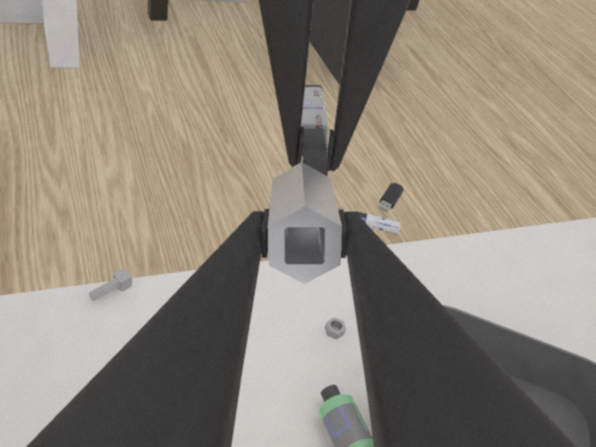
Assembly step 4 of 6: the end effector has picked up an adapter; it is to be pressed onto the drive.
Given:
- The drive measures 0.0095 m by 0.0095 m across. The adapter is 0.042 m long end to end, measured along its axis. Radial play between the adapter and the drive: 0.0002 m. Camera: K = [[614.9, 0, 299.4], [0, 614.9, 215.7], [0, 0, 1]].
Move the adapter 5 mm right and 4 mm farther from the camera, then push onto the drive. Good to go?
No. Tilt the adapter's tail end 2° farther from the camera, pivoting on its leading end. Then make that move, and push it straight on.
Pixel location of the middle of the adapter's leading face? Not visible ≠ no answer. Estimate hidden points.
(301,194)
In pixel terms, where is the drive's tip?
(315,172)
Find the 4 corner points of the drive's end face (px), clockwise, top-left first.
(304,162), (325,162), (325,182), (304,182)
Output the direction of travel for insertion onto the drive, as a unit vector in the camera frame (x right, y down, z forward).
[0.01, -0.37, 0.93]
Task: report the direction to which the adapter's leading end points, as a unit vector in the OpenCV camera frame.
[-0.02, -0.33, 0.94]
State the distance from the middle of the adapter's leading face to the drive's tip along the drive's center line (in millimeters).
35 mm
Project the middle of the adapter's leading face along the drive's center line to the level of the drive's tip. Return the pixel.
(302,161)
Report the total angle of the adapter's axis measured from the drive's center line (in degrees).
3°
